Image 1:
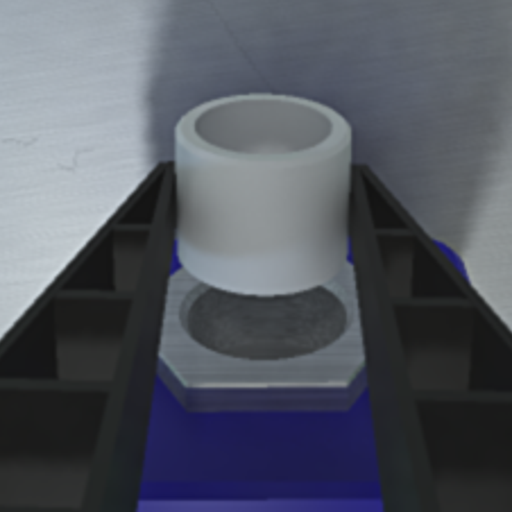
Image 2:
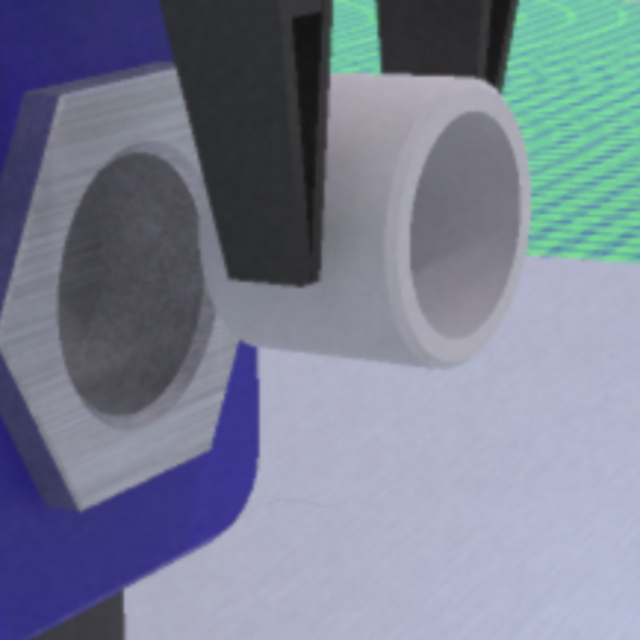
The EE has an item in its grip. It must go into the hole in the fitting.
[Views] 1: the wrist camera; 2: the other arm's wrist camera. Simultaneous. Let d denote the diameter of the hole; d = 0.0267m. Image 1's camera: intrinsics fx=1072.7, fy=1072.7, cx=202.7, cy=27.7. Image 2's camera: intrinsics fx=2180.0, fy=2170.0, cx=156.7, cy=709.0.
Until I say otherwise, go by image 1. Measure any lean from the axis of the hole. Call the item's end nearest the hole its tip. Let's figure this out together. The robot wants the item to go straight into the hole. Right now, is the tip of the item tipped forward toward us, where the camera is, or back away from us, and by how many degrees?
Back away from us, 2 degrees.
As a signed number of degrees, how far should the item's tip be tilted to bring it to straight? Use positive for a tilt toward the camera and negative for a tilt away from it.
+2°
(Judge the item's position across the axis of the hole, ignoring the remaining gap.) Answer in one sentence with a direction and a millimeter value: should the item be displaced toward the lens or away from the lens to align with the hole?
It should be displaced 9.0 mm away from the lens.
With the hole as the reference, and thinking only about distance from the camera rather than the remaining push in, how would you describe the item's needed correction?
Further from the camera
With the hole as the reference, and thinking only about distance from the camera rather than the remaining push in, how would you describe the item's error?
Closer to the camera than the target
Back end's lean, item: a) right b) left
a
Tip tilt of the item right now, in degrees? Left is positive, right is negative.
+2°
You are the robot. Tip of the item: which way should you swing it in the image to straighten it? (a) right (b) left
a
